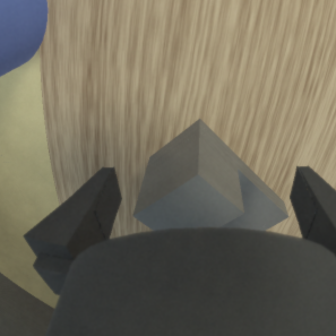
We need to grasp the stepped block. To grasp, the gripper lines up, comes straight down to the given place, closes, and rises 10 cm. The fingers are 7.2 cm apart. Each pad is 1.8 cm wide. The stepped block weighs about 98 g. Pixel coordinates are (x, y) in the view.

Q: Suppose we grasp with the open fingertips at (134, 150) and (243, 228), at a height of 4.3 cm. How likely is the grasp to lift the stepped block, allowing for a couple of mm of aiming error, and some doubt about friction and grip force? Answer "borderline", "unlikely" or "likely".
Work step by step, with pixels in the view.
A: Way in: clear.
The fingers overlap it by 0.7 cm from their tips.
Width at the pads: 3.2 cm
Once gripped, the pads press on it head-on.
Weight: about 98 g
Center of mass: (209, 191), 1.8 cm horizontally from the middle of where it's gripped
The pads can hold that.
Answer: likely
